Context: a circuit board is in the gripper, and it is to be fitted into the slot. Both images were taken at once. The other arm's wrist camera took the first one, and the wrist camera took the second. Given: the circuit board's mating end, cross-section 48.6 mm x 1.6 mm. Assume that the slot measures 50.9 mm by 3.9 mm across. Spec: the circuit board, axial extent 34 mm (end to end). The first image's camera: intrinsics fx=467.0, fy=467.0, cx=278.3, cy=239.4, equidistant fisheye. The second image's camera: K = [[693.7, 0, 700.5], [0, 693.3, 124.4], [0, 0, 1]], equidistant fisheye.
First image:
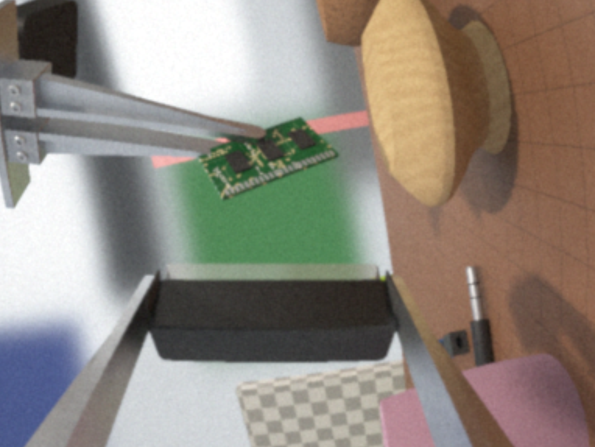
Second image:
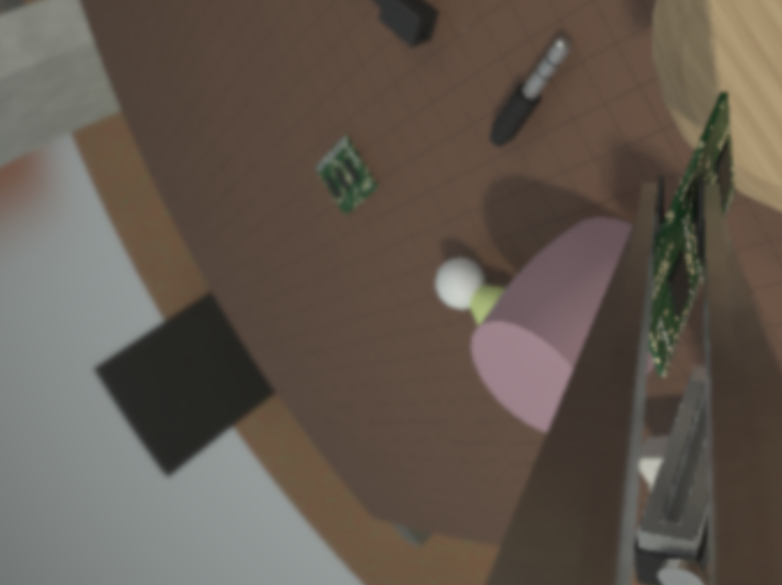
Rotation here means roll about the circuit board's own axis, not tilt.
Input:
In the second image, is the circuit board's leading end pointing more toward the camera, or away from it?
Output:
Away
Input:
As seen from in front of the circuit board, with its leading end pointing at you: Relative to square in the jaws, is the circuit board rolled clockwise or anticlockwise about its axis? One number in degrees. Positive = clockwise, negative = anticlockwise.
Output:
-18
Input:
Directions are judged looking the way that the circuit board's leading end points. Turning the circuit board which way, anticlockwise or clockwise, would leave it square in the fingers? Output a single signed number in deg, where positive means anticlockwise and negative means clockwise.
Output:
18
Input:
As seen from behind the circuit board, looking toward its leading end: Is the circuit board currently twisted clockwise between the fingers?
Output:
Yes
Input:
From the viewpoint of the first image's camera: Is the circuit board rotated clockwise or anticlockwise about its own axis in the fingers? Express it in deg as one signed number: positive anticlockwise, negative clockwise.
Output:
18
